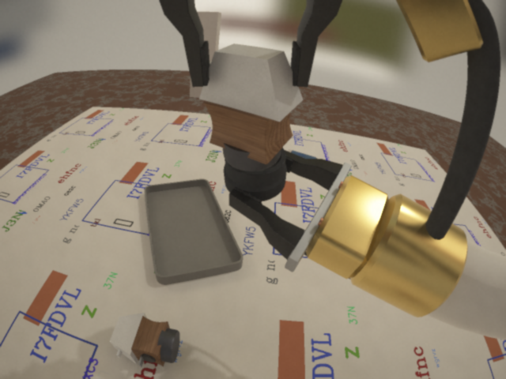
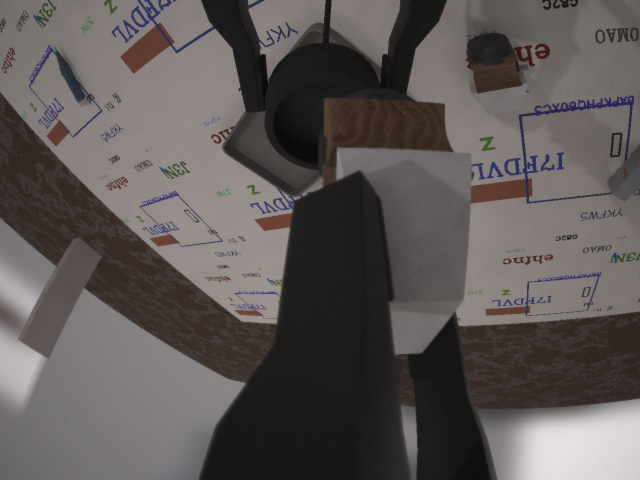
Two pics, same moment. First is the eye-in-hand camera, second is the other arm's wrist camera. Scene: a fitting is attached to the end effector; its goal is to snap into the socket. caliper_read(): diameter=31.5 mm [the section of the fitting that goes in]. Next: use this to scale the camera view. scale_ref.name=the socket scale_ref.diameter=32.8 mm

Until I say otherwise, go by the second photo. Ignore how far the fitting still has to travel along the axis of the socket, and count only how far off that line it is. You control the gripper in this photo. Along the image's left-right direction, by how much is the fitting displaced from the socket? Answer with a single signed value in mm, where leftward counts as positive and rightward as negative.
-15.0 mm

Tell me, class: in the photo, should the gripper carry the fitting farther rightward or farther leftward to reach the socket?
It should carry it farther leftward.

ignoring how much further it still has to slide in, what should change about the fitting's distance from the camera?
make it farther

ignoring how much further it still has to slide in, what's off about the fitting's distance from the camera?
it's too close
